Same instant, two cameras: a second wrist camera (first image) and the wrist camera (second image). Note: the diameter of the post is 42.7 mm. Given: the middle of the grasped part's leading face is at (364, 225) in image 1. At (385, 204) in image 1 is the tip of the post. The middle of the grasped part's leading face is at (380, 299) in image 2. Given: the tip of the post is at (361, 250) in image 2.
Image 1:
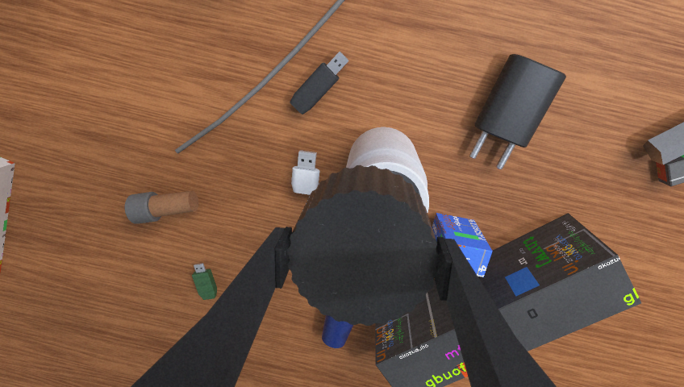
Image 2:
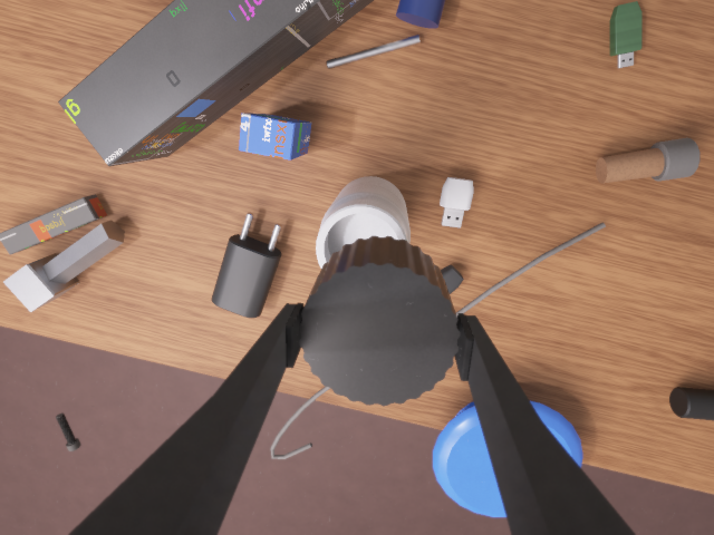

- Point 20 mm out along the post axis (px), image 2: (358, 264)
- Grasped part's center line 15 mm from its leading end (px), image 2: (379, 317)
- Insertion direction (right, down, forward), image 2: [0.08, -0.33, 0.94]
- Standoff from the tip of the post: 41.0 mm
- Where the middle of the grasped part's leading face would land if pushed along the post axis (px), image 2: (382, 264)
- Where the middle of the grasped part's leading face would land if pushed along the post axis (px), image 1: (366, 191)
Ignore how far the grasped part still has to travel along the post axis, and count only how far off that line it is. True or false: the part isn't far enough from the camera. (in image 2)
False
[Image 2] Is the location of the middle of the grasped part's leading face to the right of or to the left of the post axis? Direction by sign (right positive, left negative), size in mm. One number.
10.3
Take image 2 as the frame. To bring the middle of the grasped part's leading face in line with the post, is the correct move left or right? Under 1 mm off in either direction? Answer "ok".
Left
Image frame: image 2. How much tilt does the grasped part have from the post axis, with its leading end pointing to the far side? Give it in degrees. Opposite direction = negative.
0
